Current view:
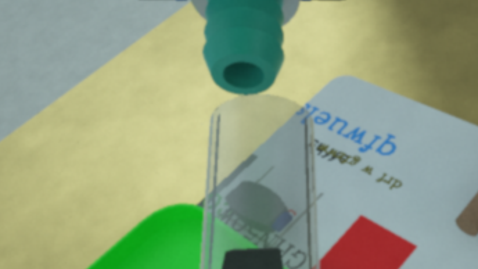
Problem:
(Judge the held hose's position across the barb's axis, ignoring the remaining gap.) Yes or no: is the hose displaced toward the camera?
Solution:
Yes
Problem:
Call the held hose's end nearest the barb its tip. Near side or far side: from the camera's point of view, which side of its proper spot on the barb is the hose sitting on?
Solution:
Near side
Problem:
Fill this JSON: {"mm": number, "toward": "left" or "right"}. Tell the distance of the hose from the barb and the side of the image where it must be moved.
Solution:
{"mm": 3.6, "toward": "left"}
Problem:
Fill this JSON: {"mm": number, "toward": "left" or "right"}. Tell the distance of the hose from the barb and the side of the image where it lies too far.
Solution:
{"mm": 3.6, "toward": "right"}
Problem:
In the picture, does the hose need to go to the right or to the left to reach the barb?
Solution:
It needs to go to the left.
